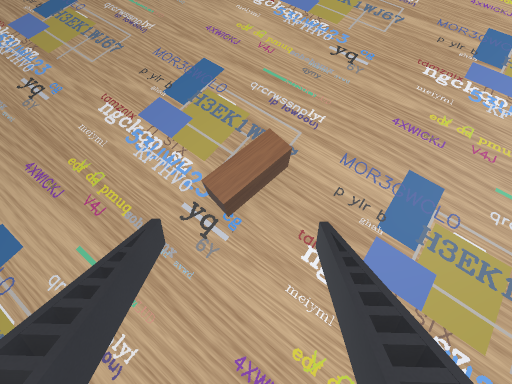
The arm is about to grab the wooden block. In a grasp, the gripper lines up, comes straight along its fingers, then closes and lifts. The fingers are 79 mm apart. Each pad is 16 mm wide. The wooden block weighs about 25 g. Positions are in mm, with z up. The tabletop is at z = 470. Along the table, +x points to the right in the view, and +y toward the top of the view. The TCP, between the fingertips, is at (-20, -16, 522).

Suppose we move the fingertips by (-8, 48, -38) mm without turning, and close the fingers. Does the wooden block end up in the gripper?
Yes

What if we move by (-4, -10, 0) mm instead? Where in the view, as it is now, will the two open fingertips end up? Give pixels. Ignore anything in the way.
(151, 252) and (311, 255)

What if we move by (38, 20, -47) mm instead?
(242, 220) and (351, 222)

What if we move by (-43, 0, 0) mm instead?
(81, 231) and (233, 234)

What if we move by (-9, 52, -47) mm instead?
(184, 181) and (284, 182)

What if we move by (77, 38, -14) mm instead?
(303, 177) and (430, 179)

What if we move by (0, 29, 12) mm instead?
(163, 171) and (317, 173)
